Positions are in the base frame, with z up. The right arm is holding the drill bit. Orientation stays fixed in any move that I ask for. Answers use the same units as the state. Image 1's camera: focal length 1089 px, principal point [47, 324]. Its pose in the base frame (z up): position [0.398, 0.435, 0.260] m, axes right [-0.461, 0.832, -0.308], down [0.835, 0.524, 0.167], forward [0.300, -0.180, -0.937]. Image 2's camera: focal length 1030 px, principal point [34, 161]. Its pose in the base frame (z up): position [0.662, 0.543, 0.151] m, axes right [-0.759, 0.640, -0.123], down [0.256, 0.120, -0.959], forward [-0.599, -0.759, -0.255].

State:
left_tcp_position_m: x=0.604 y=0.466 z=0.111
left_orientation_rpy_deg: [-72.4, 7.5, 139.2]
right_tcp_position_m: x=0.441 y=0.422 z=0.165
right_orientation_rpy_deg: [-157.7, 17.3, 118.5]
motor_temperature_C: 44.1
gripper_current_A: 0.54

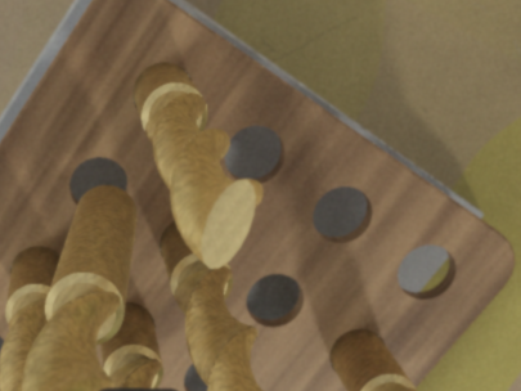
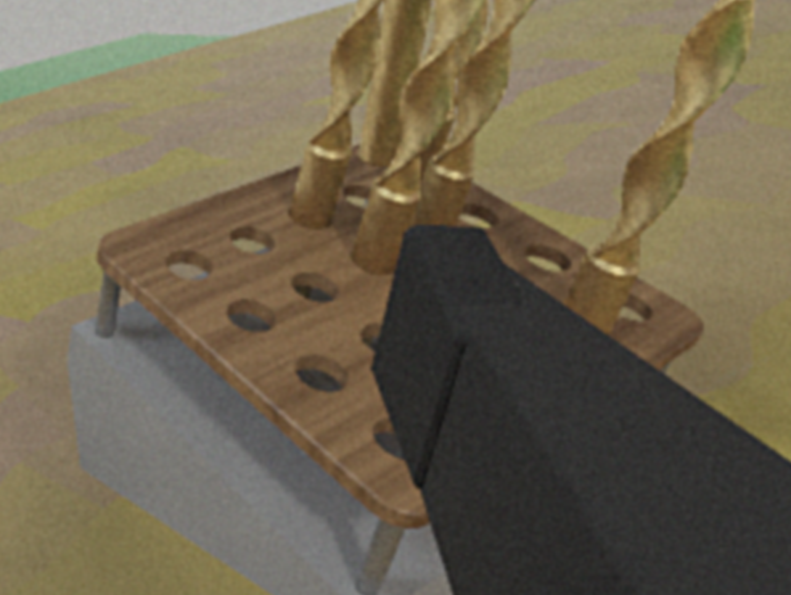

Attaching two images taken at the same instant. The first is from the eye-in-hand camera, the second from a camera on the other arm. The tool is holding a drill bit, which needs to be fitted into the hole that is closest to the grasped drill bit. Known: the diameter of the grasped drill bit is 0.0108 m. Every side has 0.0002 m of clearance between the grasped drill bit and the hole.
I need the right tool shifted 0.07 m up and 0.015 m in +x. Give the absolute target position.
x=0.456 y=0.422 z=0.235
